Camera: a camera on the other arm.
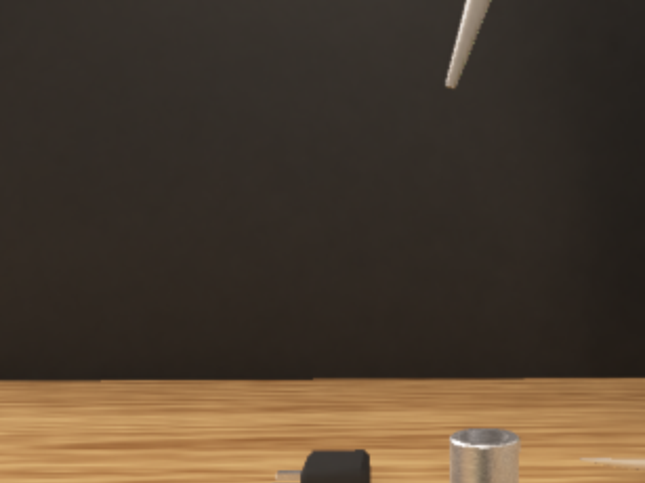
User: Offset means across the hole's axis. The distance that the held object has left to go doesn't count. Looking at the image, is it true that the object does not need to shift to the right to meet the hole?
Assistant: No
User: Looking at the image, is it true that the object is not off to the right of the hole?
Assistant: Yes
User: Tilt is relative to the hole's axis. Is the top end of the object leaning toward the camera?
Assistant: No
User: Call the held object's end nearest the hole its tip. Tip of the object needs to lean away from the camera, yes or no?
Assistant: Yes
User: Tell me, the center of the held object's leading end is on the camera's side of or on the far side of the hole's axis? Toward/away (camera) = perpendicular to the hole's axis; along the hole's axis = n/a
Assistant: camera's side
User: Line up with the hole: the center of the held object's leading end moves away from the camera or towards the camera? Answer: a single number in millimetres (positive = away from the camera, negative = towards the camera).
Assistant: +5.1
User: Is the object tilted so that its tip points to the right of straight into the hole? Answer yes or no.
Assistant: no
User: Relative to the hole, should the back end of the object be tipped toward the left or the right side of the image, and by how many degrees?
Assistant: Toward the left side, 19 degrees
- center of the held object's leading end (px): (450, 87)
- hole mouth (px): (484, 436)
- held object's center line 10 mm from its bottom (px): (467, 33)
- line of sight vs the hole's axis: 75°
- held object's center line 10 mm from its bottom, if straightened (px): (449, 28)
